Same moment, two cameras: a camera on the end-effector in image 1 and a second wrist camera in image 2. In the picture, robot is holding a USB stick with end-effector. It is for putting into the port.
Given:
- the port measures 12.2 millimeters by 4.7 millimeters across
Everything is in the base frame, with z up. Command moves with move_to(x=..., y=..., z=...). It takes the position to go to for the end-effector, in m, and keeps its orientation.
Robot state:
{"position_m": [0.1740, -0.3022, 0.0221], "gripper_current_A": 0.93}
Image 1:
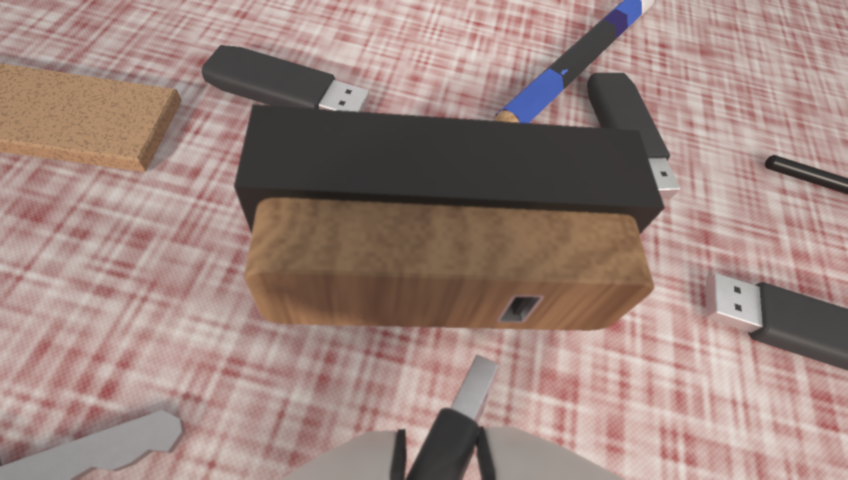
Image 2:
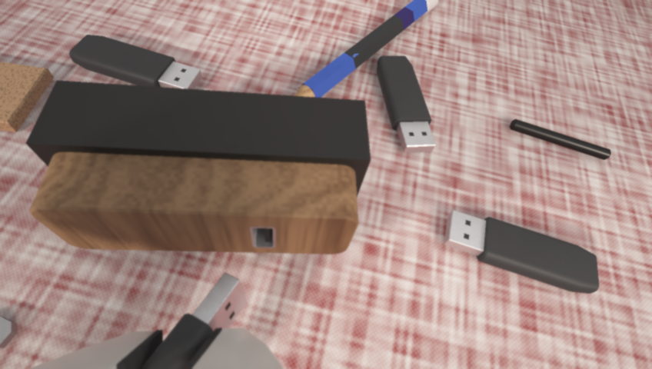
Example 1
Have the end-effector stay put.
move_to(x=0.1740, y=-0.3022, z=0.0221)
